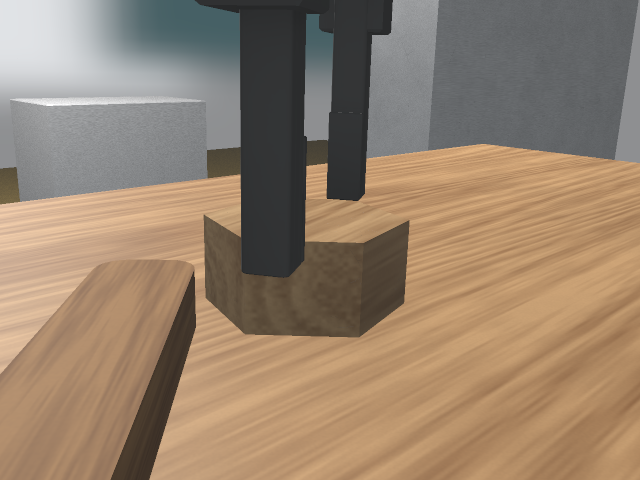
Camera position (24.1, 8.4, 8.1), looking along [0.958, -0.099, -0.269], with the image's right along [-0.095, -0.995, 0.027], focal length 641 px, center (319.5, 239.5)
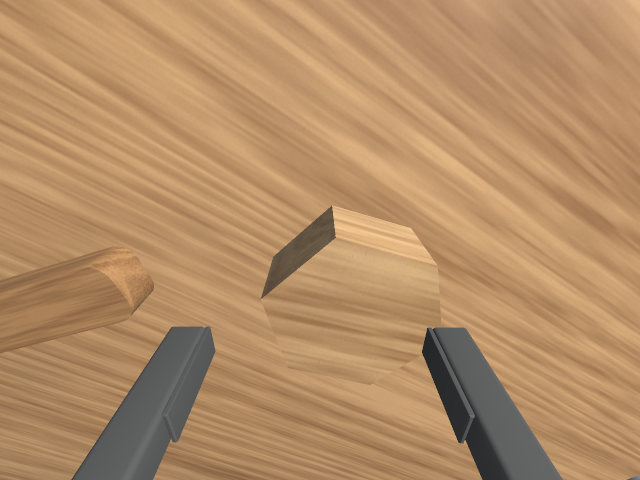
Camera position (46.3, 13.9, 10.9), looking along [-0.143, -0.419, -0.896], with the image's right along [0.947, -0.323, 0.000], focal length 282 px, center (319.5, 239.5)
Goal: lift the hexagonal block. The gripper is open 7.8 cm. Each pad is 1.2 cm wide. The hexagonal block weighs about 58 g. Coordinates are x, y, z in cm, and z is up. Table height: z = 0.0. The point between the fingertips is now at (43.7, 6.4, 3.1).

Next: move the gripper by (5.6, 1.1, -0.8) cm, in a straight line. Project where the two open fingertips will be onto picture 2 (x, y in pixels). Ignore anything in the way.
(348, 262) and (570, 264)

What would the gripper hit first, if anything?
The hexagonal block
